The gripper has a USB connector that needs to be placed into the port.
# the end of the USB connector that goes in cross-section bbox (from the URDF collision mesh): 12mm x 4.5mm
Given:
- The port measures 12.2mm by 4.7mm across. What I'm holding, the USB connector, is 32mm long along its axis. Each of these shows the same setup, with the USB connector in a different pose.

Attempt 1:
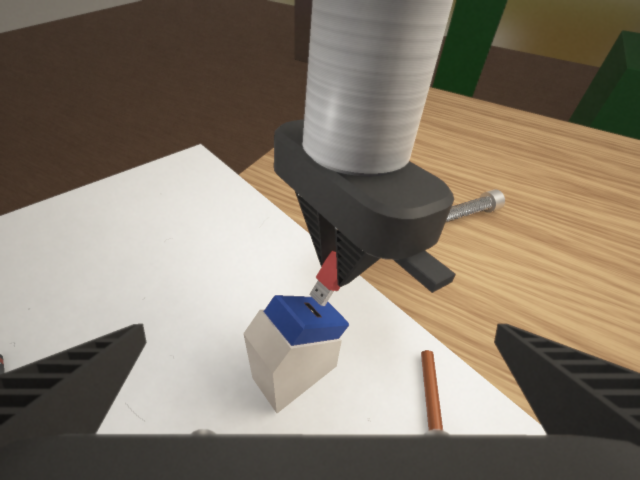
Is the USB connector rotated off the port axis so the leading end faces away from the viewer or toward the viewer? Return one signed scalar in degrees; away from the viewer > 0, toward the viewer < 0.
-2
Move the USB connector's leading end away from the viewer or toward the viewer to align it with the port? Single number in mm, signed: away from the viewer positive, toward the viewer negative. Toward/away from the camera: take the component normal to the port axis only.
+3.3
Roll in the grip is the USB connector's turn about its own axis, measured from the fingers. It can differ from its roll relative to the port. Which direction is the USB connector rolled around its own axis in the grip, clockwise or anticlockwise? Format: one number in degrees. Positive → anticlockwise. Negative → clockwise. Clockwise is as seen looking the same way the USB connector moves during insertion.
+3
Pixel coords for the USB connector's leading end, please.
x=316, y=300
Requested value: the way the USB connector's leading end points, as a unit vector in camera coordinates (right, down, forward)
[-0.50, 0.85, 0.18]

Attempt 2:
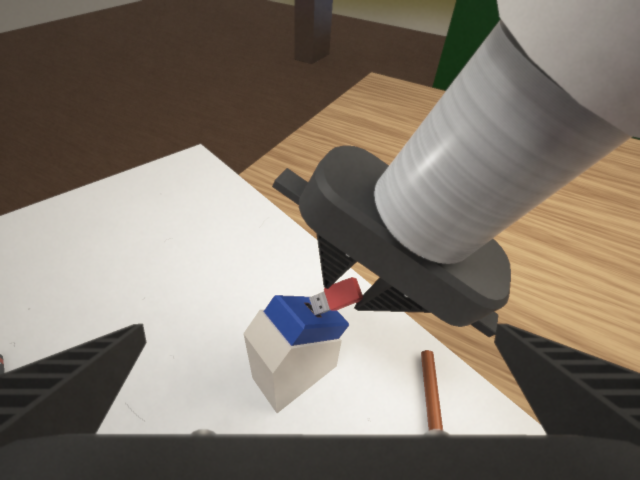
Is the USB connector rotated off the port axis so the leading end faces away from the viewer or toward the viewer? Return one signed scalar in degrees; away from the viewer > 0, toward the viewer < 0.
+6
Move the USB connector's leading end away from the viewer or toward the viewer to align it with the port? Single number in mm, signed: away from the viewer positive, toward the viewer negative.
+2.6
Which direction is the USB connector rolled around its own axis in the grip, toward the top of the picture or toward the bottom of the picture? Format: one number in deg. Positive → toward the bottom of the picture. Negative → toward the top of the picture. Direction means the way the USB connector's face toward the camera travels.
-32
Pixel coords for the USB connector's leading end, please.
x=313, y=306
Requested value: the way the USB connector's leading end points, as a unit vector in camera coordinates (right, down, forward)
[-0.85, 0.41, 0.33]

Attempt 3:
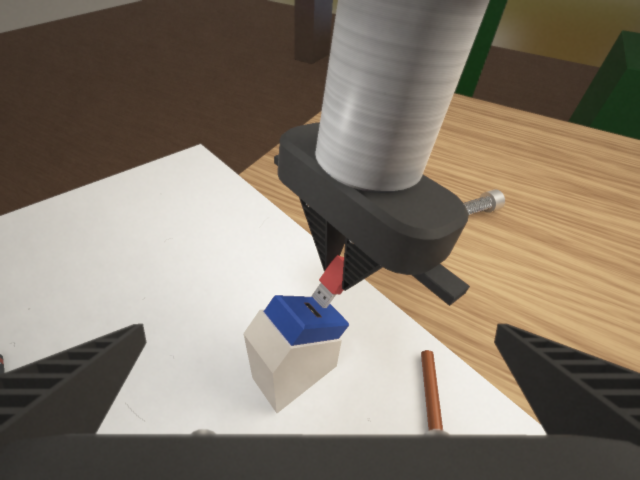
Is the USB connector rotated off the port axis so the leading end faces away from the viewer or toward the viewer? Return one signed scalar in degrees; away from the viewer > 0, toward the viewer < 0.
0
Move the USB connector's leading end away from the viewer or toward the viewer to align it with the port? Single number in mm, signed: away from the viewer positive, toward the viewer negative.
0.0
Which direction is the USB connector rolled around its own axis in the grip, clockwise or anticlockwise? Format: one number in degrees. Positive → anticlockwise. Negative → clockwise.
0
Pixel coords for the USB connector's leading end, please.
x=318, y=302
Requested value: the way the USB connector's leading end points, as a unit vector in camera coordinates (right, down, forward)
[-0.56, 0.80, 0.21]

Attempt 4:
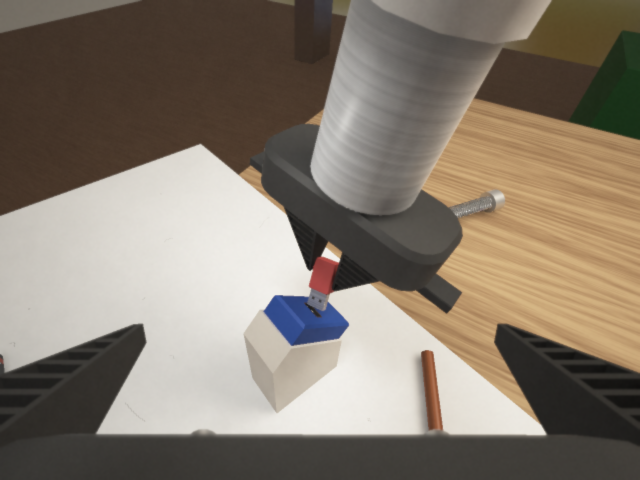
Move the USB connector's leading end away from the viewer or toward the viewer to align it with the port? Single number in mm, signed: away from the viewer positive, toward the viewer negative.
-1.3
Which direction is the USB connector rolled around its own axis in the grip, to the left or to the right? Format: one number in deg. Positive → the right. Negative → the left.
-5
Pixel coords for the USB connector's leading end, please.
x=316, y=307
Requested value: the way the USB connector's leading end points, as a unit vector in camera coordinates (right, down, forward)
[-0.25, 0.95, 0.18]

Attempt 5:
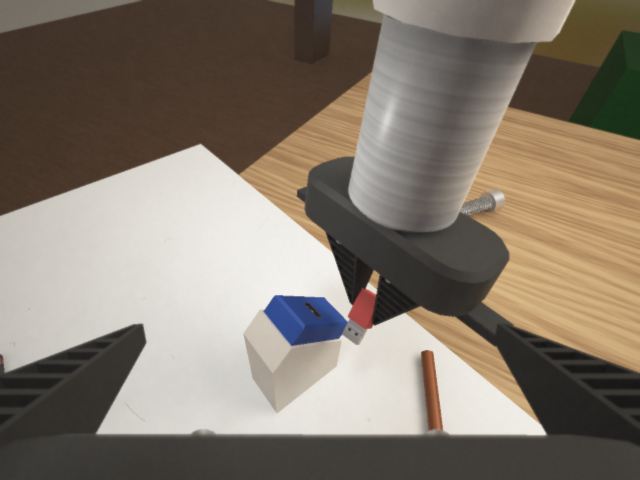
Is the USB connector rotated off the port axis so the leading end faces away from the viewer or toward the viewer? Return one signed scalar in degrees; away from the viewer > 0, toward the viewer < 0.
-5
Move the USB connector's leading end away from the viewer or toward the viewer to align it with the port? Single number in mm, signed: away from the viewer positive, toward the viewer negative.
+2.8
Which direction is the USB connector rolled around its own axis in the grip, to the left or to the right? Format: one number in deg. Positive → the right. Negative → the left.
0
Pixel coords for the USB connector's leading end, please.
x=350, y=339
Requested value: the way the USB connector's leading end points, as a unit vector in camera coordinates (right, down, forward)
[-0.44, 0.89, 0.09]

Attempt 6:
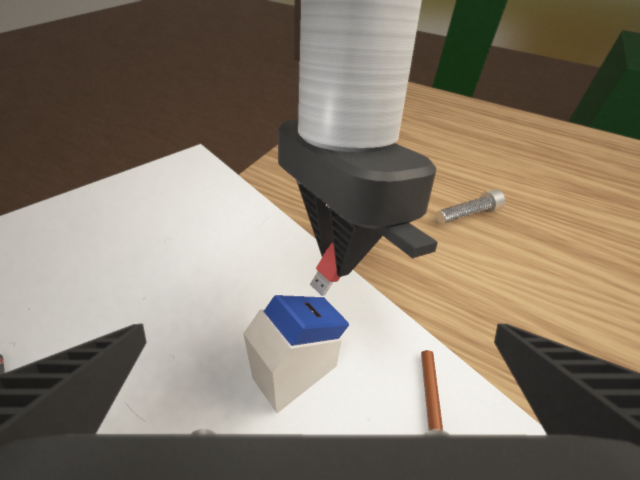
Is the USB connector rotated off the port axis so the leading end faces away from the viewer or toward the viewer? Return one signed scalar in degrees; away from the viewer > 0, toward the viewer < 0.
+3
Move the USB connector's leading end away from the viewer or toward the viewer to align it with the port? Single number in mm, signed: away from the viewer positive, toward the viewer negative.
-3.7
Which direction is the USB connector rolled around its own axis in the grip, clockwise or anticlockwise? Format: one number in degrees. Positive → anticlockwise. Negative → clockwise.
+17
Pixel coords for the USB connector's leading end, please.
x=317, y=290
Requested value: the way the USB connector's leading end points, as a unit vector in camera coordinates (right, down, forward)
[-0.50, 0.83, 0.25]

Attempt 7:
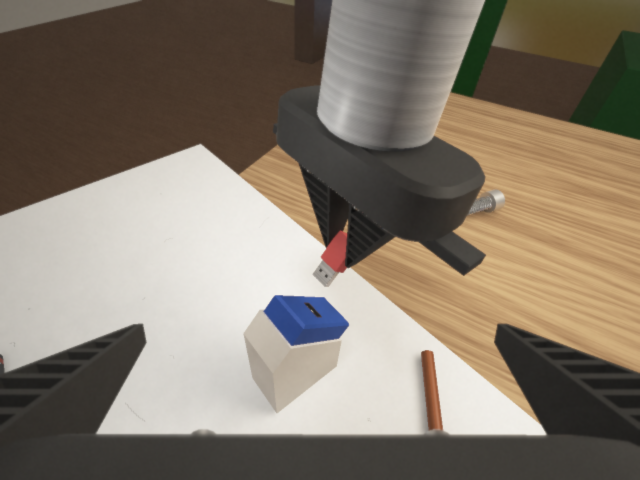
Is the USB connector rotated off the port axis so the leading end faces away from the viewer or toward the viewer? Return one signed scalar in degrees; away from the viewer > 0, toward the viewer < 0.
0
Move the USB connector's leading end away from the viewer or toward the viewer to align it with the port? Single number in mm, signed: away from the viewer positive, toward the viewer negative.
+11.2
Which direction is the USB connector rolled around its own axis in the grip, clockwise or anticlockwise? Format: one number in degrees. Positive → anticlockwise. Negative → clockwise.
0
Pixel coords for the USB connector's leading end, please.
x=320, y=280
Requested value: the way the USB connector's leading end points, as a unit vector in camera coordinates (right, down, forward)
[-0.56, 0.80, 0.22]

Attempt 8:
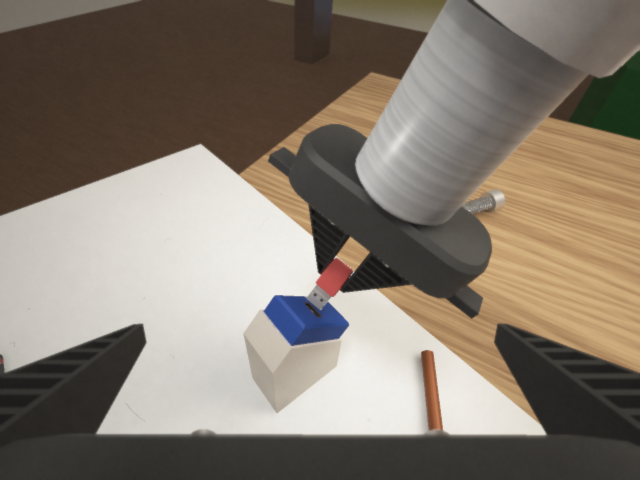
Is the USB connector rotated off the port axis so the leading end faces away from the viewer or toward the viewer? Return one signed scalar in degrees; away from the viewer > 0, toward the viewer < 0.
-4
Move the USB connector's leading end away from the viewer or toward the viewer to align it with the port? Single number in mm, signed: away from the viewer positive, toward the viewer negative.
+1.9
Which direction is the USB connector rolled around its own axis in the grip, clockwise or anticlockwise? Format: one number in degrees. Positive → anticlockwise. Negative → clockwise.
-2
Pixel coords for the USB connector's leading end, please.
x=313, y=303
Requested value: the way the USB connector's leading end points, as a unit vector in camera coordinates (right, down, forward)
[-0.60, 0.79, 0.15]
